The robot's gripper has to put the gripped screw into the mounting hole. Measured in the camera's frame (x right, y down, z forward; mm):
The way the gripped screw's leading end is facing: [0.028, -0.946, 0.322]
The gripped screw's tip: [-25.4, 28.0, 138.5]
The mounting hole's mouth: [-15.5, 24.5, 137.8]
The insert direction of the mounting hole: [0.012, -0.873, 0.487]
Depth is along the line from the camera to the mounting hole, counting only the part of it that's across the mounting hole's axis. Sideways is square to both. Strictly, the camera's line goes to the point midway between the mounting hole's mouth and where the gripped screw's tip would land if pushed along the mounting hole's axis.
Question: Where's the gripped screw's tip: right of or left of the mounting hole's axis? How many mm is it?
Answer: left, 9 mm

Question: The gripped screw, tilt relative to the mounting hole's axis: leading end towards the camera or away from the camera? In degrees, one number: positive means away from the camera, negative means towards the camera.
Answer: -10

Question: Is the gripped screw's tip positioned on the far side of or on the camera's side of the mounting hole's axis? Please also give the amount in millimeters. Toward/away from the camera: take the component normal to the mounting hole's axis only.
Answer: far side, 4 mm

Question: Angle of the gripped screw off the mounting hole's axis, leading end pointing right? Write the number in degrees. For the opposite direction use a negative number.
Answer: -1
